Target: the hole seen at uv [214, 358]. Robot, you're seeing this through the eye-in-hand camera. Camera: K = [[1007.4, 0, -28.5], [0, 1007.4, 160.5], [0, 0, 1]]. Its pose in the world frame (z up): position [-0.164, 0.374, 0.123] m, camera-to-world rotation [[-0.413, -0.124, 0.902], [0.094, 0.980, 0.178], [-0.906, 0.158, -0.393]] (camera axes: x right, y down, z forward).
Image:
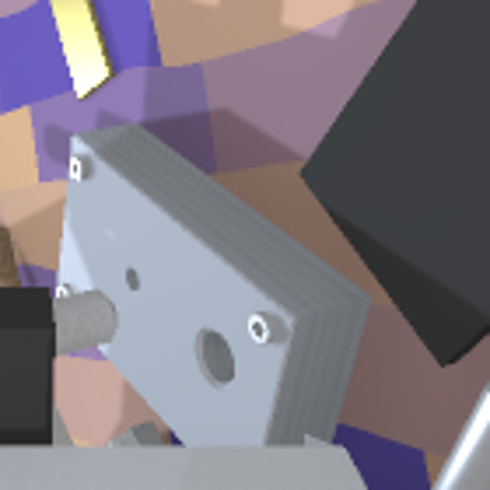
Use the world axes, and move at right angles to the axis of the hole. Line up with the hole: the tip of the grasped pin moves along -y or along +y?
+y

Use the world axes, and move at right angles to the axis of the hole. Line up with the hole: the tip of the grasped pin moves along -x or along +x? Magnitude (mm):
9 mm +x

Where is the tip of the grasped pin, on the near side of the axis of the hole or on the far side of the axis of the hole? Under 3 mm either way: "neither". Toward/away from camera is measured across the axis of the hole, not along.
near side

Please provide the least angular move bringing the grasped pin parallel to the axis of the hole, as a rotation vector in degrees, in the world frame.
[0, 0, 0]

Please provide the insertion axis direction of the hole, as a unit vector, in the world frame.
[0.00, 0.00, -1.00]

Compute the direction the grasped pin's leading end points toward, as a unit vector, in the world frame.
[0.00, 0.01, -1.00]

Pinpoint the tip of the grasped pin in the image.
(107, 314)

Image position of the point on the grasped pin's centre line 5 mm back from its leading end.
(80, 321)

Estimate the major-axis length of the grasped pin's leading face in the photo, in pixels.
37

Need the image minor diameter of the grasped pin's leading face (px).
18

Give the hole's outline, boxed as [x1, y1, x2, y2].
[198, 332, 231, 384]

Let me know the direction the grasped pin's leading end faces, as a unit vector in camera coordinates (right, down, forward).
[0.91, -0.15, 0.40]

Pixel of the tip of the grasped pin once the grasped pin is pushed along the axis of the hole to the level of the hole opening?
(243, 279)
